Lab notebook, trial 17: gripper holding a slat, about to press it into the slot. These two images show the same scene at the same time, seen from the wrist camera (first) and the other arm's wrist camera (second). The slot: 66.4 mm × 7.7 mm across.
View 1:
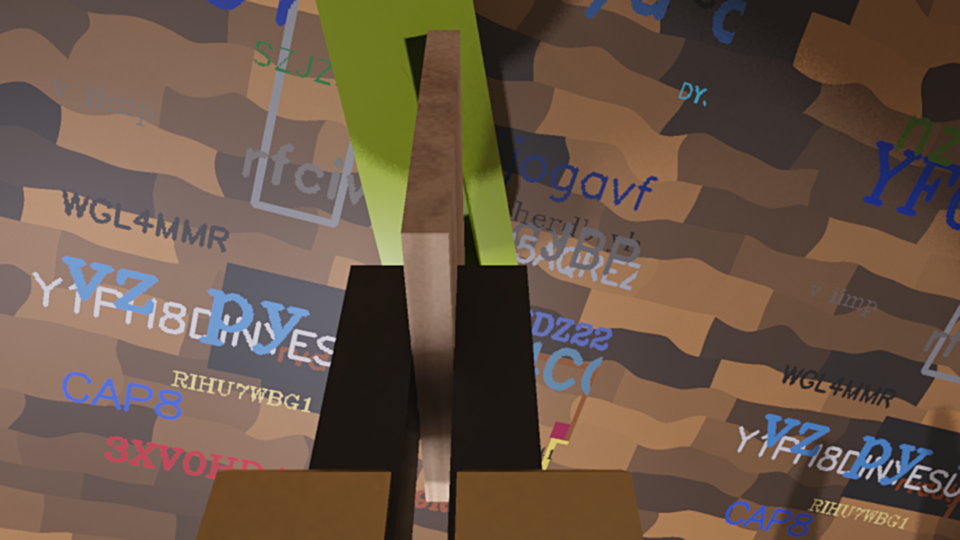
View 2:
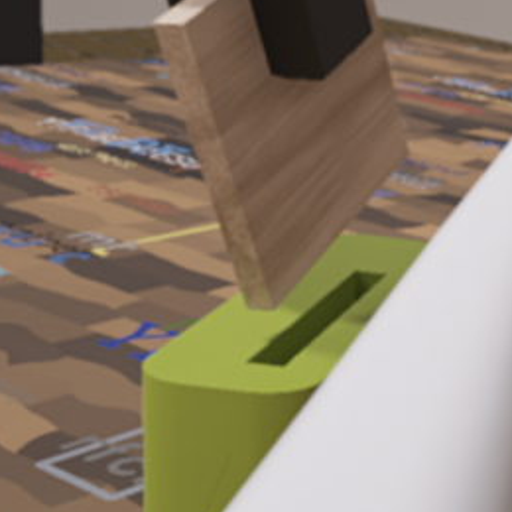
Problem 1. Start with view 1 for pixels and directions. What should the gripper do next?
Swing the slat's tail end 5° right and 20° up in the image, pivoting on its leading end. Twist it 9° counterclockwise, as seen from its tail end. Shift the slat 0.7 mm right and 5.0 mm down in the image. Then slide it straight in.
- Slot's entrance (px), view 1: [447, 170]
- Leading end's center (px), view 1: [448, 168]
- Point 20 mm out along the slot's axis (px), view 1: [452, 191]
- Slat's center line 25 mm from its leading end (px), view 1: [444, 238]
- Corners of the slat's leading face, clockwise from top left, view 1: [427, 29], [460, 29], [464, 275], [440, 275]
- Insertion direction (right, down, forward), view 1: [-0.10, -0.37, 0.92]
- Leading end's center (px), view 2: [335, 225]
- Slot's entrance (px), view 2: [323, 313]
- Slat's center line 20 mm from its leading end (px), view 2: [313, 147]
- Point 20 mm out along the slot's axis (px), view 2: [326, 227]
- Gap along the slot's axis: 19.1 mm
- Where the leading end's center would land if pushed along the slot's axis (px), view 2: [332, 306]
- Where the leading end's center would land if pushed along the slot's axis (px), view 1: [444, 150]
